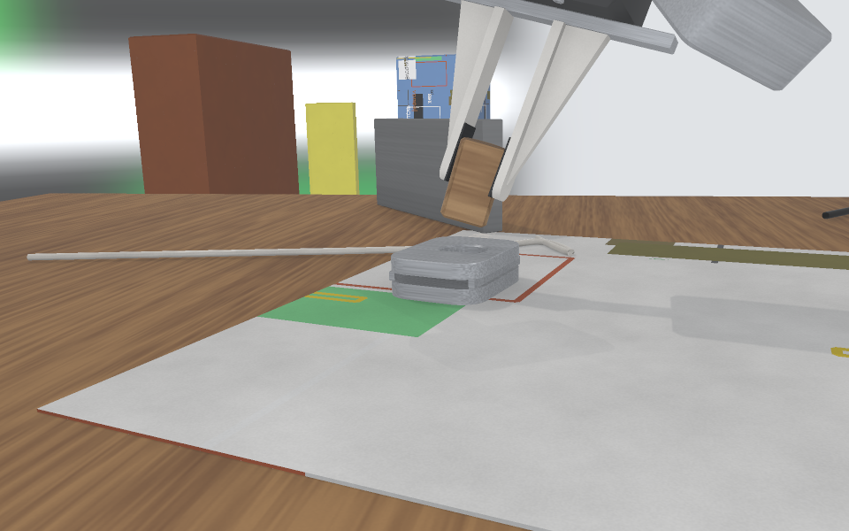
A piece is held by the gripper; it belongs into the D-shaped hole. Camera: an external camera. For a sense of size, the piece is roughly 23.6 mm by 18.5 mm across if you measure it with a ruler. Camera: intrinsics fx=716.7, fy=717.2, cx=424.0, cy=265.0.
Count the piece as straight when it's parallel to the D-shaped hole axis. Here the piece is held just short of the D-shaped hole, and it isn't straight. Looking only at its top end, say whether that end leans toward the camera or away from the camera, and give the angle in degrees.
Toward the camera, 3°
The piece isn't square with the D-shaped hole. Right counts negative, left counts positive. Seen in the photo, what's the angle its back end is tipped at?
-17°
